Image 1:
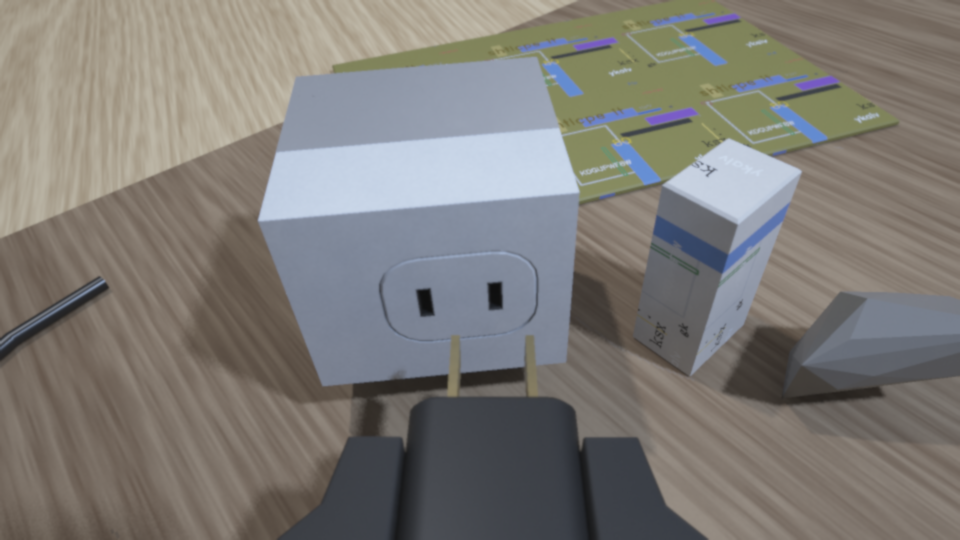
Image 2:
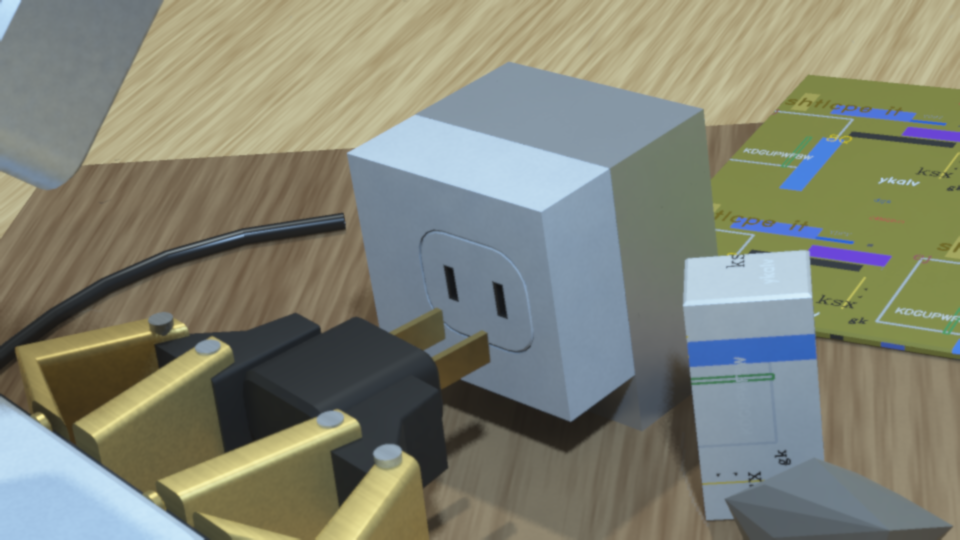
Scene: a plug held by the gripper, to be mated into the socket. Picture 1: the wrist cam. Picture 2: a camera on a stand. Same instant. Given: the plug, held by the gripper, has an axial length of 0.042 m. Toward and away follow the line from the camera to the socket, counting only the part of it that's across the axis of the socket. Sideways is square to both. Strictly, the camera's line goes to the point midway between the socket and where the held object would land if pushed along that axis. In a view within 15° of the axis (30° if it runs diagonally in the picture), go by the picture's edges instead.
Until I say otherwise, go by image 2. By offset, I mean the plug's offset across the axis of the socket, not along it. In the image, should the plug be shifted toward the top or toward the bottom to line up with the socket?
Toward the top
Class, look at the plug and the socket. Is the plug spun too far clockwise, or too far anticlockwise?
clockwise
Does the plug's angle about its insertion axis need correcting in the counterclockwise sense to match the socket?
Yes.
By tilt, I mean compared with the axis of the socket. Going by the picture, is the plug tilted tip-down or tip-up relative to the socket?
tip-down
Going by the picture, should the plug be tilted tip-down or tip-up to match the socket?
tip-up
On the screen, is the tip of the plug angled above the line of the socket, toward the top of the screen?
No
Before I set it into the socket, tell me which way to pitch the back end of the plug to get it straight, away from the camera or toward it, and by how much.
Toward the camera by 3°
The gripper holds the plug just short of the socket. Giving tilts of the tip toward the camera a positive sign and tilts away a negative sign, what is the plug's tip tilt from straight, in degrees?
+3°
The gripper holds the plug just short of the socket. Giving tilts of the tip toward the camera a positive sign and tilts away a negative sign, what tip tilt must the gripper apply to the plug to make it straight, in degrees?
-3°
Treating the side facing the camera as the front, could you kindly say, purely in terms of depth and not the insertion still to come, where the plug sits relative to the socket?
In front of it
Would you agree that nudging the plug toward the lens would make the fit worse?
Yes
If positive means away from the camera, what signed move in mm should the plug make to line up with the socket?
+2 mm
